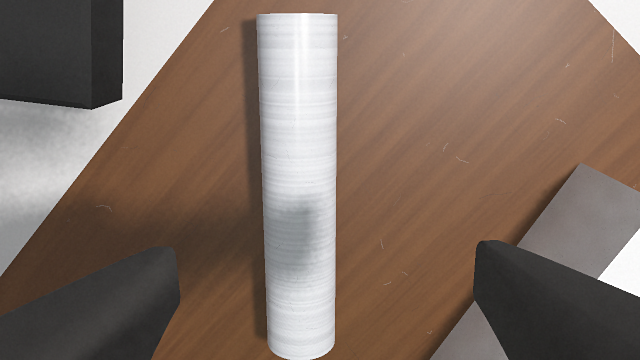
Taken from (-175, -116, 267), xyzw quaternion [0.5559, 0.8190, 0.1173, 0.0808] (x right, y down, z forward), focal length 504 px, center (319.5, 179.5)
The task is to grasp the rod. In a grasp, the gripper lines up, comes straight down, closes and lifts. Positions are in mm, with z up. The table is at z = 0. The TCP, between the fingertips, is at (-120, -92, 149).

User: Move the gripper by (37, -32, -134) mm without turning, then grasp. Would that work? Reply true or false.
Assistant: false

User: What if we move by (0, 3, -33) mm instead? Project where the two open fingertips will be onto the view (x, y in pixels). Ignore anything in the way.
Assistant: (214, 230) and (451, 225)

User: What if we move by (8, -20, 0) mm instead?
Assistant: (95, 277) and (390, 271)

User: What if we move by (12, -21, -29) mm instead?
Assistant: (126, 243) and (368, 238)

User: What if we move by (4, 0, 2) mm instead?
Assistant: (171, 293) and (469, 287)
